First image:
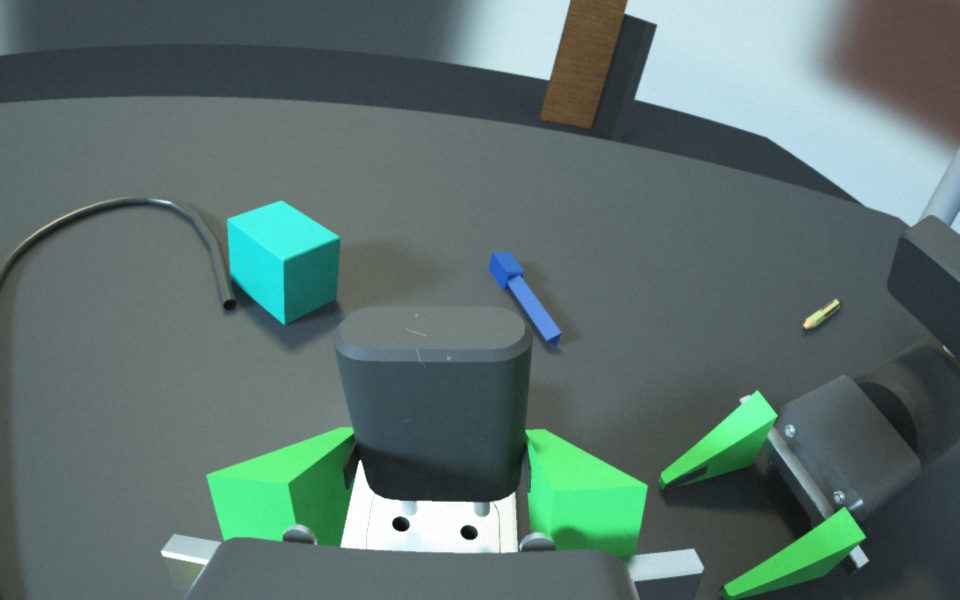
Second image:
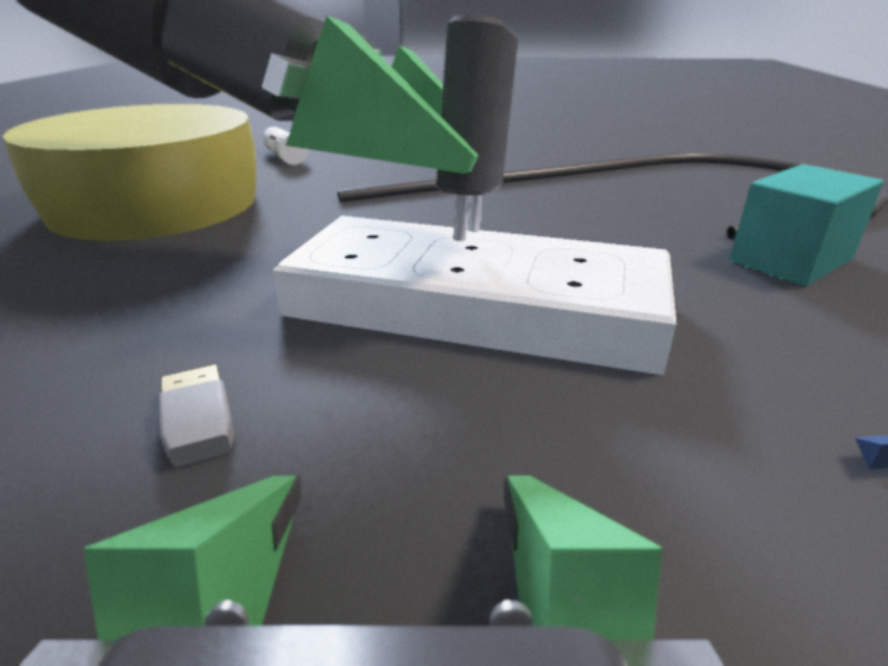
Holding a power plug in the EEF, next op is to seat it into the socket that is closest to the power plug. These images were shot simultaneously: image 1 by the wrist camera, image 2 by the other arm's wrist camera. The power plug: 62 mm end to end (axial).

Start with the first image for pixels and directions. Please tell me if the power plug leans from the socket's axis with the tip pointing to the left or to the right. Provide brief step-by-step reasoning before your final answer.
Tip at [446, 511]
50 mm back along its center line: [434, 372]
If it were straight, that would be at [485, 380]
The difference has a component of 51.3 px to the left
At about 5.06 px/mm, that's 51.3 / 5.06 = 10.1 mm
Its top leans asin(10.1 / 50) = 12° that way, so its tip points to the right
Final answer: Right
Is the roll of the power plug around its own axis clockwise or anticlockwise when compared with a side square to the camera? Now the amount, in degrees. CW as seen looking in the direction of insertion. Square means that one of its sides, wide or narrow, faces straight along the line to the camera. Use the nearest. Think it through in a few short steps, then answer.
Across its tip, its midline runs from [402, 510] to [489, 511]
Square to the camera, that would run from [402, 514] to [489, 507]
So it's rolled about 7° clockwise
Final answer: 7° clockwise
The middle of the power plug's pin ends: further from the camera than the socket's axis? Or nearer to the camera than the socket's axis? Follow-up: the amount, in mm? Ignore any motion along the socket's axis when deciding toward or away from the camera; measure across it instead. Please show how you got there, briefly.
The first image: tip at [446, 511], socket at [435, 528]
The second image: tip at [466, 236], socket at [464, 258]
Let g be the gap along the axis, d the offset away from the first image's camera, and s the offset to the right in the first image
s ≈ 1.4 mm
In the first image it looks 5.3 mm out along the axis: 0.5 g + 0.86 d - 0.01 s = 5.3
In the second image it looks 7.2 mm out along the axis: 0.92 g - 0.17 d - 0.36 s = 7.2
Solving: g = 8.6 mm, d = 1.2 mm
Final answer: 1.2 mm further
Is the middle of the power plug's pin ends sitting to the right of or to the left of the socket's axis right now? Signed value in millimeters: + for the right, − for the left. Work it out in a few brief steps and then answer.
Tip at [446, 511], socket at [435, 528]
Gap along the axis ≈ 8.7 mm
Pushed straight in, it lands at [441, 526]
Its miss has a component of 5.2 px to the right
Scale that way ≈ 3.63 px/mm
Offset = 5.2 / 3.63 = 1.4 mm
Final answer: 1.4
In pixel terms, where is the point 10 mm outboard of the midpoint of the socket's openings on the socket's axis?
[440, 510]
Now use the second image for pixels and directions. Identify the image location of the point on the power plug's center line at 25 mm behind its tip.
[473, 157]
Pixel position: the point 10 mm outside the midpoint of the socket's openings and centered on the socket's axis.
[465, 230]
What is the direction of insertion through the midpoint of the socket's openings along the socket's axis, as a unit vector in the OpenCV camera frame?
[0.00, 0.86, 0.52]
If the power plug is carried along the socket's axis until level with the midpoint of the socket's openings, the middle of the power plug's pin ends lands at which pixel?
[465, 260]
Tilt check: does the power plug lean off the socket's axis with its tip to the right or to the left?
Left
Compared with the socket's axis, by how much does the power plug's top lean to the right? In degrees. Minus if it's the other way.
4
